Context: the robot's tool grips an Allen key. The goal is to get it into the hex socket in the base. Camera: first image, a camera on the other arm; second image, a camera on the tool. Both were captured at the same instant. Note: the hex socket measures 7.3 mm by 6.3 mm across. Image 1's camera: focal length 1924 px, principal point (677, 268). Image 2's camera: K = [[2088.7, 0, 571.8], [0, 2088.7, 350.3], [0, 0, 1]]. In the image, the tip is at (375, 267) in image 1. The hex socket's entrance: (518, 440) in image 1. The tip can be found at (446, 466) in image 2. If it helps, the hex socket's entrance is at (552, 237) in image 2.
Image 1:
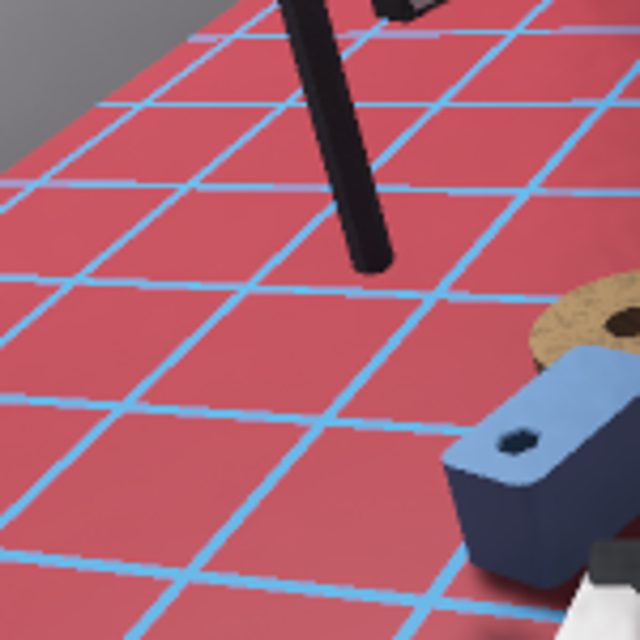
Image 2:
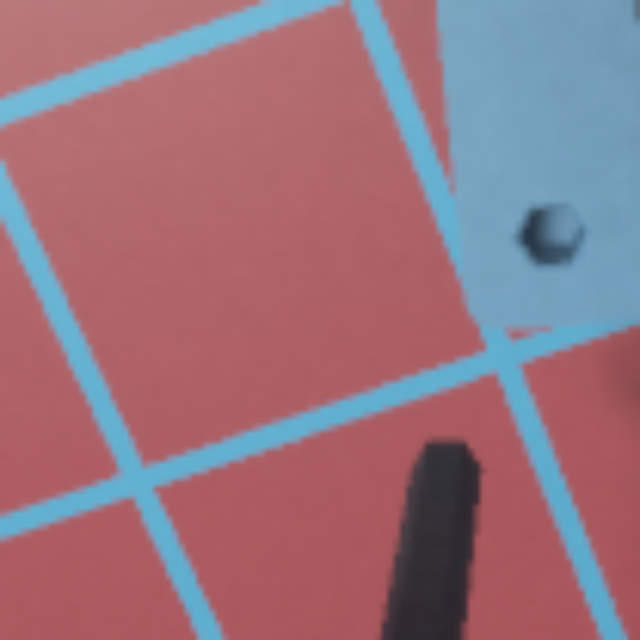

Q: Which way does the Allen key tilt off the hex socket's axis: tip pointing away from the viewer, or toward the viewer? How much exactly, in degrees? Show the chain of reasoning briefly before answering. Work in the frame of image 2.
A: If it were straight, the Allen key would be seen about 23° from end-on
It's seen about 23° from end-on
Its tail end leans 23 - 23 = 0°
Final answer: 0°
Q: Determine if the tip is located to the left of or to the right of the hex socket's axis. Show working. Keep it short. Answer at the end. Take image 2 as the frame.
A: Tip at (446, 466), hex socket at (552, 237)
Gap along the axis ≈ 36.6 mm
Pushed straight in, it lands at (463, 335)
Its miss has a component of 81.0 px to the left
Scale that way ≈ 9.15 px/mm
Offset = 81.0 / 9.15 = 8.9 mm
Final answer: left
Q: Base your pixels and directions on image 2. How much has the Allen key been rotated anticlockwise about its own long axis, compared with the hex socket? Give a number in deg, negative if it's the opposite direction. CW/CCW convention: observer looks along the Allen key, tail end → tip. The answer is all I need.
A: -4
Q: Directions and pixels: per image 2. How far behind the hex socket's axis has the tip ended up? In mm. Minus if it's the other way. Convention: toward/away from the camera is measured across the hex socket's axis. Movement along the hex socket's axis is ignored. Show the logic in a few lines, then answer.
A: Image 2: tip at (446, 466), hex socket at (552, 237)
Image 1: tip at (375, 267), hex socket at (518, 440)
Let g be the gap along the axis, d the offset away from image 2's camera, and s the offset to the right in image 2
s ≈ -8.8 mm
In image 2 it looks 21.6 mm out along the axis: 0.29 g + 0.95 d + 0.06 s = 21.6
In image 1 it looks 31.5 mm out along the axis: 0.85 g - 0.29 d - 0.44 s = 31.5
Solving: g = 36.6 mm, d = 12.1 mm
Final answer: 12.1
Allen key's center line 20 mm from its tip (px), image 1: (343, 151)
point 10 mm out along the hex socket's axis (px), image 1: (505, 389)
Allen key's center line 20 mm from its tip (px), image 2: (433, 558)
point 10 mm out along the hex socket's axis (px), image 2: (552, 265)
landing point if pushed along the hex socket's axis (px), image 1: (428, 461)
